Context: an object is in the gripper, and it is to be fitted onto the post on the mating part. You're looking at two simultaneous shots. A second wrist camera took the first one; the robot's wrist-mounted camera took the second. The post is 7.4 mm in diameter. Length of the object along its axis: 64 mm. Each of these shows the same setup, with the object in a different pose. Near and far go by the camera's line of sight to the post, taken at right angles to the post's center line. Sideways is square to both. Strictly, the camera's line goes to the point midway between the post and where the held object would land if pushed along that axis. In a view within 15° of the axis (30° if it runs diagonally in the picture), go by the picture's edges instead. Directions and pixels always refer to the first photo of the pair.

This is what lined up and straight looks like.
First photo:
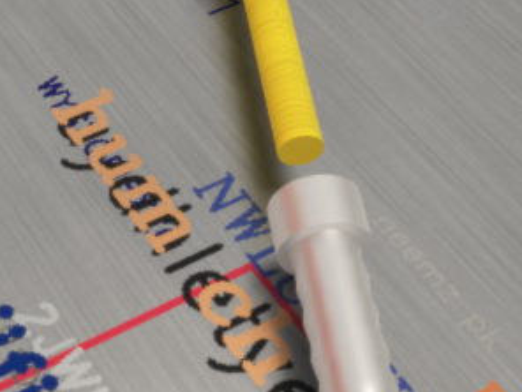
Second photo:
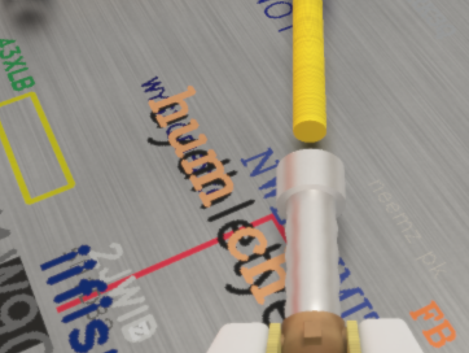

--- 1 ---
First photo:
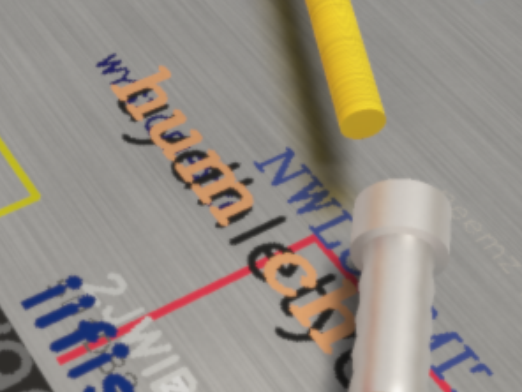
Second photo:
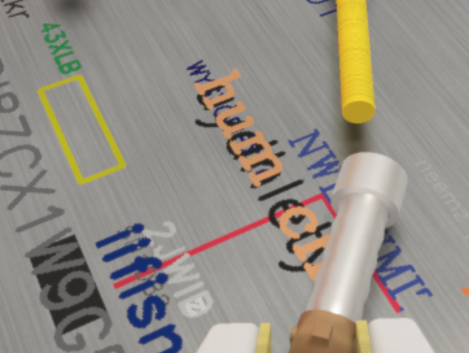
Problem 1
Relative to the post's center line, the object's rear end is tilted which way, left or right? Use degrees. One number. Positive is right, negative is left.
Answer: -15.2

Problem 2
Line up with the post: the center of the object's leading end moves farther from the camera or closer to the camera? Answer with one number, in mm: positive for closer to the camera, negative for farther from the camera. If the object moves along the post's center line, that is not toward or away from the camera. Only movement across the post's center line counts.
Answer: 1.6
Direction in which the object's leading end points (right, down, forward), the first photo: [0.25, -0.78, 0.58]
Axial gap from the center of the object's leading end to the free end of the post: 16.9 mm

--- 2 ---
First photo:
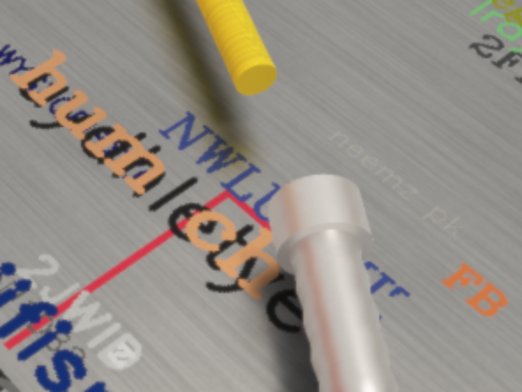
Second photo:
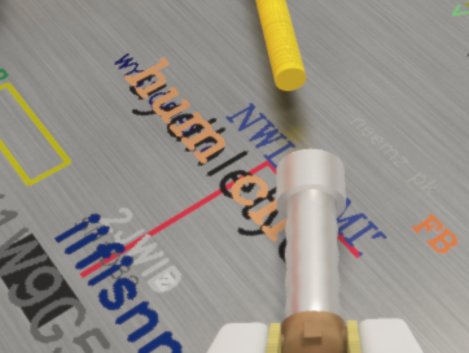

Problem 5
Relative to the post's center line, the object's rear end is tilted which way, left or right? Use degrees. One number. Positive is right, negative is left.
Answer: -9.4

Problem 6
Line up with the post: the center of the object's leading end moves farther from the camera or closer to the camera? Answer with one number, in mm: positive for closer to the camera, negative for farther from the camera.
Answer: -1.5
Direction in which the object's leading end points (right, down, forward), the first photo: [-0.04, -0.80, 0.60]
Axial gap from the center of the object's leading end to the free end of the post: 28.1 mm

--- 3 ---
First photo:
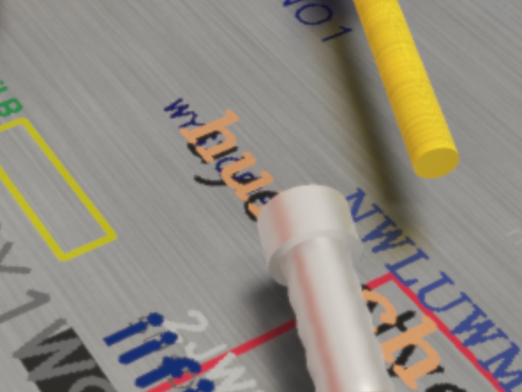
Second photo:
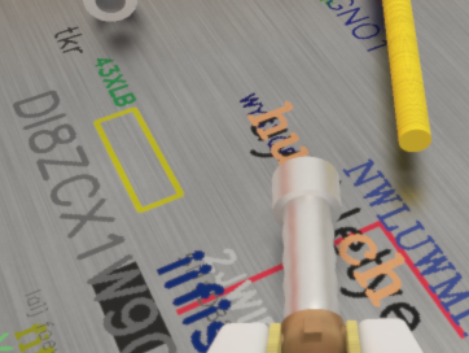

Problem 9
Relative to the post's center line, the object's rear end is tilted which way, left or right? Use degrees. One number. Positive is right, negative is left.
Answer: 1.6

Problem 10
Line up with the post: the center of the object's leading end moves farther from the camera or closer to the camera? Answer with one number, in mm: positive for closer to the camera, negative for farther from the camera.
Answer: -10.8
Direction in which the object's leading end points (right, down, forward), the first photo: [-0.07, -0.75, 0.66]
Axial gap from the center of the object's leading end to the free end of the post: 11.0 mm

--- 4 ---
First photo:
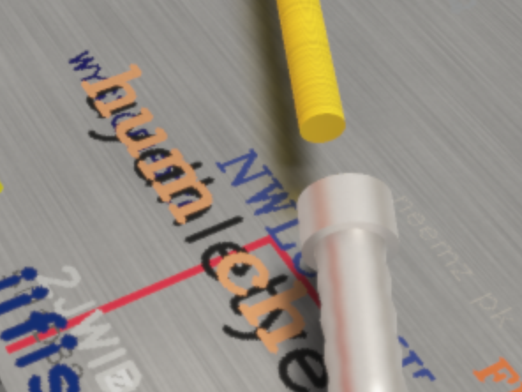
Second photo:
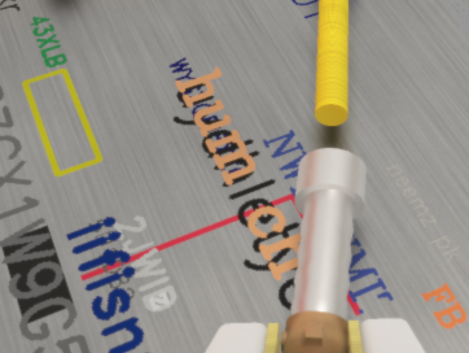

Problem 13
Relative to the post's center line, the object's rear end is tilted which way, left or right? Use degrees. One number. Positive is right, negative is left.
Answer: -3.4

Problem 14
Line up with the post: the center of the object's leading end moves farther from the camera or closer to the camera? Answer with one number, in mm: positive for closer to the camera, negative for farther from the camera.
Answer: -1.4
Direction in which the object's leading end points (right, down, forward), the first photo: [0.07, -0.80, 0.59]
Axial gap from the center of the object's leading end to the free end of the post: 16.4 mm

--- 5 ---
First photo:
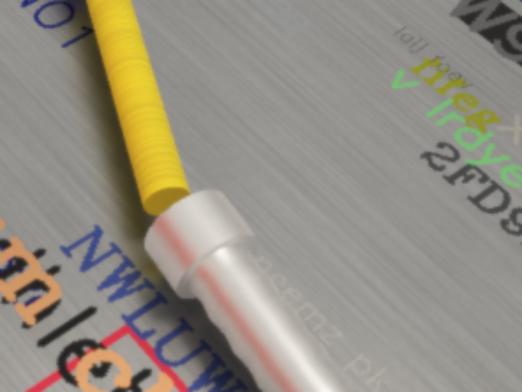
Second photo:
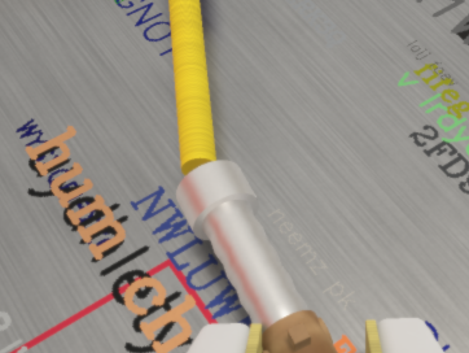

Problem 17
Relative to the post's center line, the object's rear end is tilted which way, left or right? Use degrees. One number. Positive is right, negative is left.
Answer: 17.8
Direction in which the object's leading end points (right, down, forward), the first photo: [-0.48, -0.73, 0.48]
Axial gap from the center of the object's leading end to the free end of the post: 4.1 mm
